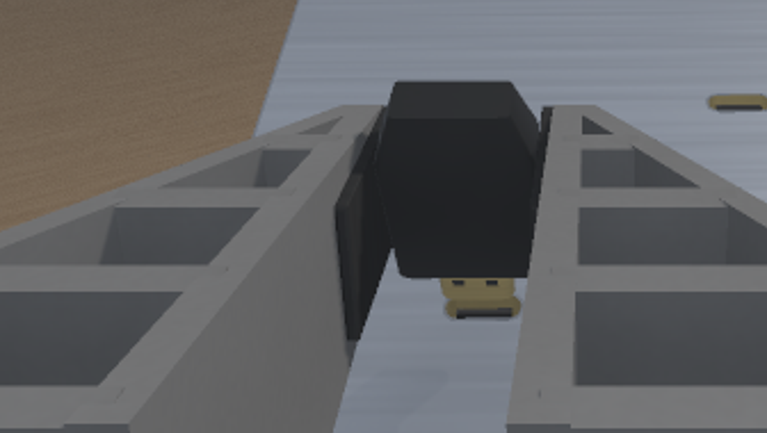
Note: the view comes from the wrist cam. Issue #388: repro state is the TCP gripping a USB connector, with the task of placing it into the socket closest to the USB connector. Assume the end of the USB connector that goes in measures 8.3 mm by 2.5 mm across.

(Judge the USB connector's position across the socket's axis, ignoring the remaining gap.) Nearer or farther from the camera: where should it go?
farther
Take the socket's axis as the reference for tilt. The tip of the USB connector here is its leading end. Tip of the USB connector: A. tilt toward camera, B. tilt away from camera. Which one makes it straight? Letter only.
A
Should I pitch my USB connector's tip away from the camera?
No.
